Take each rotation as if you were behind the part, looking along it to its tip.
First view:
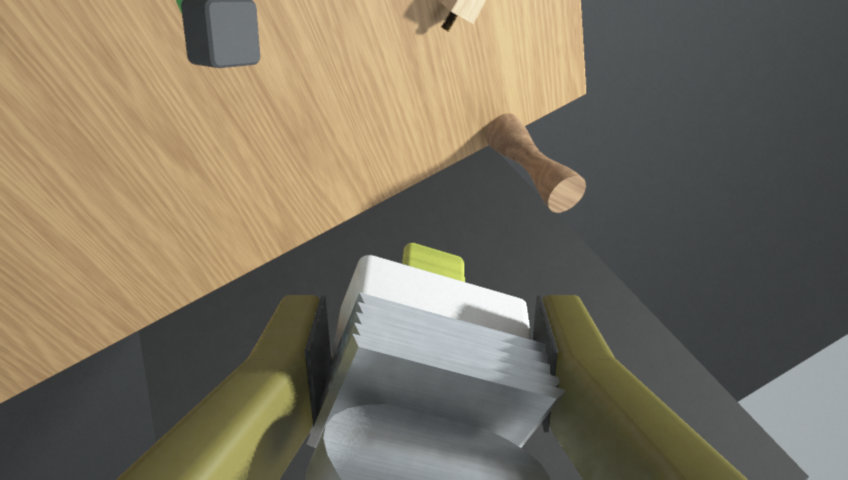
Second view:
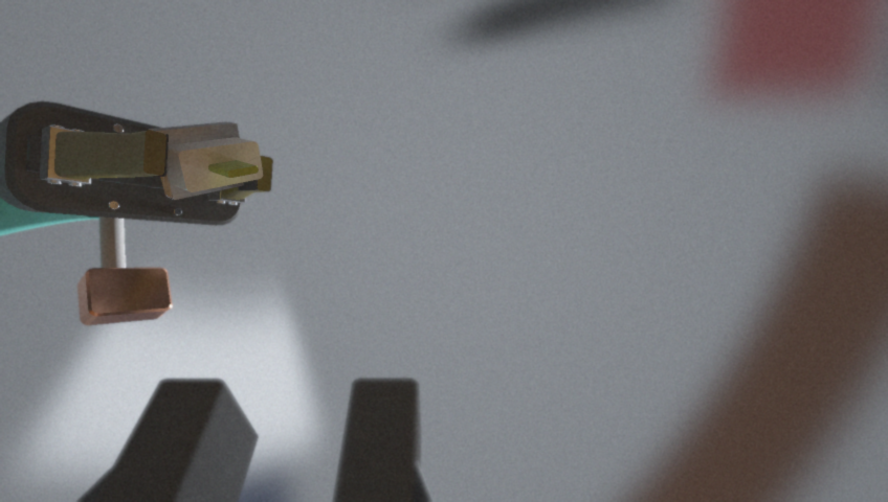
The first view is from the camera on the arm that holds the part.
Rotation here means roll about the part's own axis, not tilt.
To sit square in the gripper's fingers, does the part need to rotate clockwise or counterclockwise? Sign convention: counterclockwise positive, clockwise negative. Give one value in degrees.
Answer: 20
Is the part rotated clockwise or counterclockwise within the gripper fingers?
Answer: clockwise
